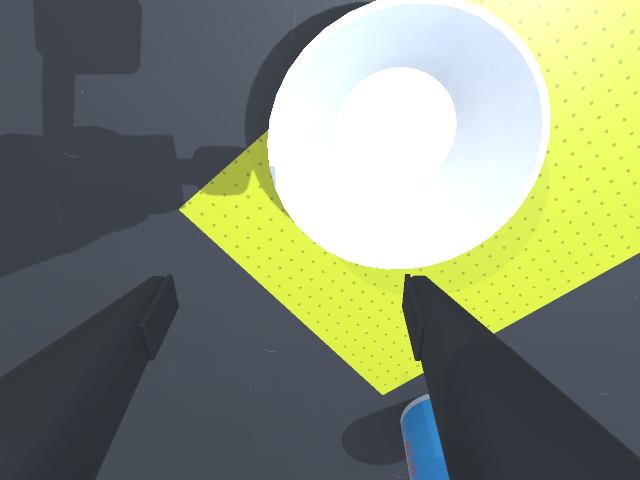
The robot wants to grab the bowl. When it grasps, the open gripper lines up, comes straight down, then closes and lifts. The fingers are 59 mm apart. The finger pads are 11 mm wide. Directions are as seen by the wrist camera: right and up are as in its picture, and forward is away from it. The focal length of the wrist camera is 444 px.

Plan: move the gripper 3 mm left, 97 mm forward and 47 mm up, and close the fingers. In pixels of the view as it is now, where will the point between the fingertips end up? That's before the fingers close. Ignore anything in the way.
(296, 168)

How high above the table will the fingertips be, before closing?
54 mm

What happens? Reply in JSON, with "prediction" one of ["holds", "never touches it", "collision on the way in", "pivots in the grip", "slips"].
{"prediction": "never touches it"}

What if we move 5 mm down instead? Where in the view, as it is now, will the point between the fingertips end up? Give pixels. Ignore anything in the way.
(289, 309)

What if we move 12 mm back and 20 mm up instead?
(285, 211)

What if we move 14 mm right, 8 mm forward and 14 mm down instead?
(340, 335)
